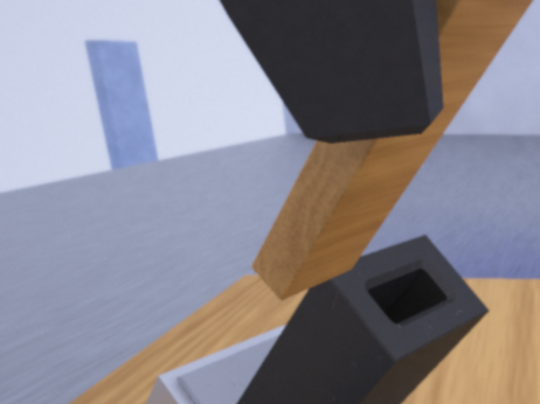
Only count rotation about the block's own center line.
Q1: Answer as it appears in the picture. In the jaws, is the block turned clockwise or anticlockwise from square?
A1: clockwise
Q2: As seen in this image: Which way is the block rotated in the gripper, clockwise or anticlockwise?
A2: clockwise
